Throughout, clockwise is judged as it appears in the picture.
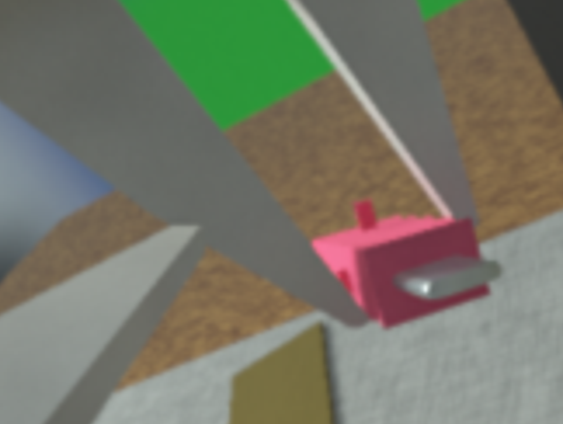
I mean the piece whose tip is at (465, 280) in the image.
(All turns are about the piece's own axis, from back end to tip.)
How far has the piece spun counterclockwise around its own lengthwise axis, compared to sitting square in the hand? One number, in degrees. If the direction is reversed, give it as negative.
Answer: -23
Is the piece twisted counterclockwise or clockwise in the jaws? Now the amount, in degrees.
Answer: clockwise, 23°
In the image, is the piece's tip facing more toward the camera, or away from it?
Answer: toward
